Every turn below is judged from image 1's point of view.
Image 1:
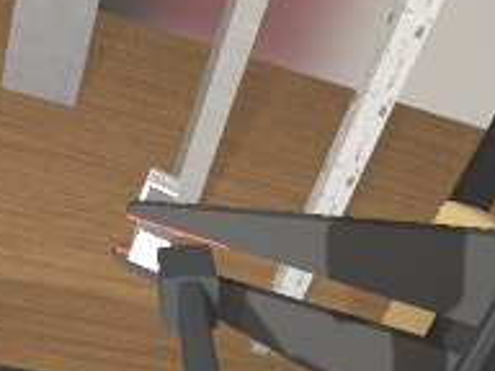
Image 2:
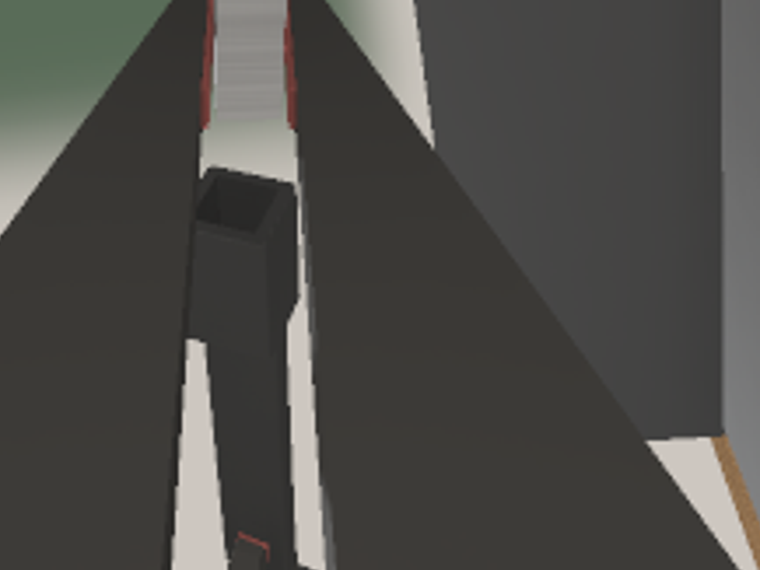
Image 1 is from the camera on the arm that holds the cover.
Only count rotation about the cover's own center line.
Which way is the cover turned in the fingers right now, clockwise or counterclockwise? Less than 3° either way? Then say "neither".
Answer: neither
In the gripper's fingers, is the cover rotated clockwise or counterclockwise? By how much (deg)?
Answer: 0°
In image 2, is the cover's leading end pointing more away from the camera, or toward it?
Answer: toward
